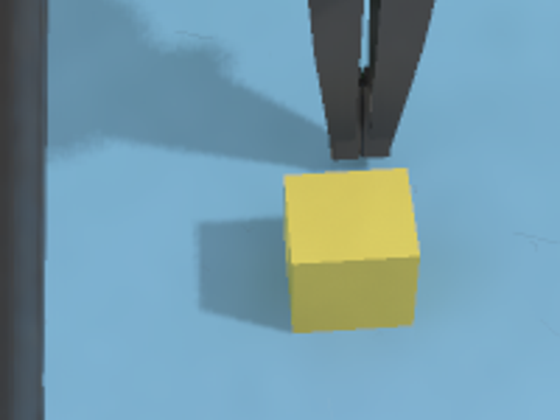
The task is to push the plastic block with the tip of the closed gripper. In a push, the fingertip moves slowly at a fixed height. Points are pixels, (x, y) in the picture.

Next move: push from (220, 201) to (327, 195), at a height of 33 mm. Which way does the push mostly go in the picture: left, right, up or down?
right

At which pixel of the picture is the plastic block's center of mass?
(349, 251)

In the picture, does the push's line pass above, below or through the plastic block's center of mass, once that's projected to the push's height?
Above it

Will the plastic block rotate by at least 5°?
Yes
